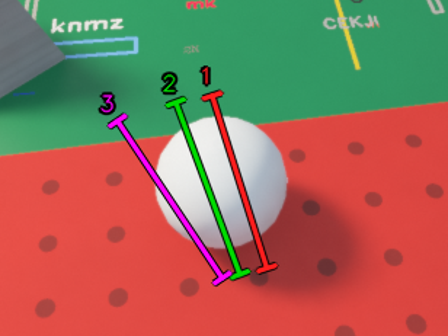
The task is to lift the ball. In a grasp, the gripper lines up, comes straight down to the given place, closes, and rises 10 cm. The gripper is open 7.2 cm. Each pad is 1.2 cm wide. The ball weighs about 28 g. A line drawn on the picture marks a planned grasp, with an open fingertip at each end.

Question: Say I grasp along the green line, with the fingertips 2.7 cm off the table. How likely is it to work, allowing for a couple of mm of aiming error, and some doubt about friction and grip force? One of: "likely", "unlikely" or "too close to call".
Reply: likely
